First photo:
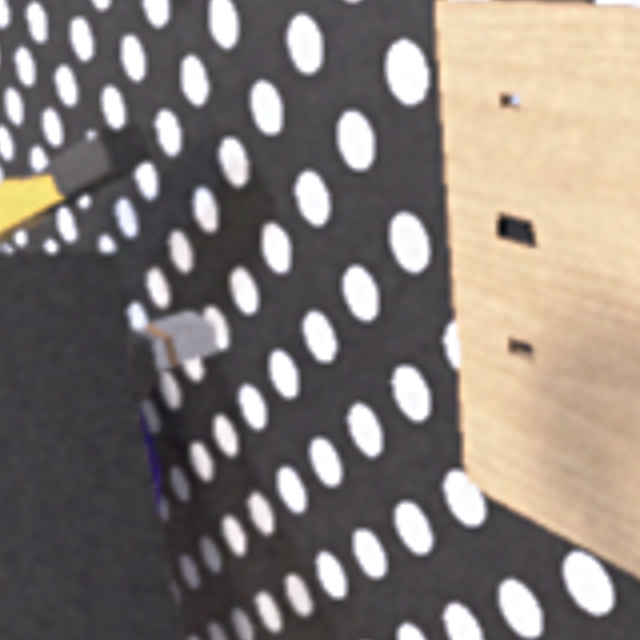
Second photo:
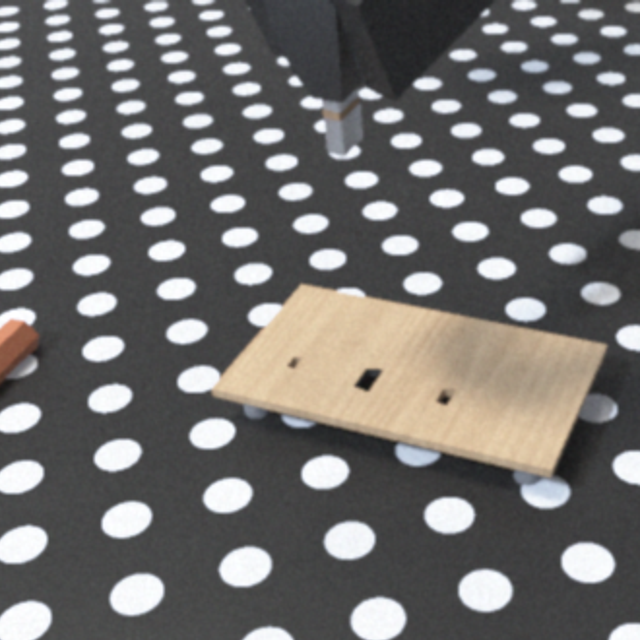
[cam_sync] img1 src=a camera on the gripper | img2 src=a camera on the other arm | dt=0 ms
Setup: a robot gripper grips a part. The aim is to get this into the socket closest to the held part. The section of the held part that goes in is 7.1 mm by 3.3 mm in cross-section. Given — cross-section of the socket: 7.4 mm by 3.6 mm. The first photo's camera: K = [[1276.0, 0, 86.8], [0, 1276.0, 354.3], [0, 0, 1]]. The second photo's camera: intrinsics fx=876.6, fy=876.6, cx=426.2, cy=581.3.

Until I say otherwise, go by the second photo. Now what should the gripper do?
It's lined up and straight, so slide it straight in.
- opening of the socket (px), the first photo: (515, 229)
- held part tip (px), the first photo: (203, 329)
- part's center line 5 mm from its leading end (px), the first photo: (164, 342)
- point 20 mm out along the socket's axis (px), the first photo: (380, 273)
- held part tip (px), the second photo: (344, 145)
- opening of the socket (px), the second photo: (368, 378)
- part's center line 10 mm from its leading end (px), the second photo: (337, 75)
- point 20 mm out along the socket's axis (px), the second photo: (358, 284)
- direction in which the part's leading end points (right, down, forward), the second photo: [0.03, 0.64, 0.77]
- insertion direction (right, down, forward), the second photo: [0.03, 0.64, 0.77]
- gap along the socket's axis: 44 mm
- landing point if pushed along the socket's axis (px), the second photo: (368, 379)
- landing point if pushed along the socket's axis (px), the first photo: (515, 229)
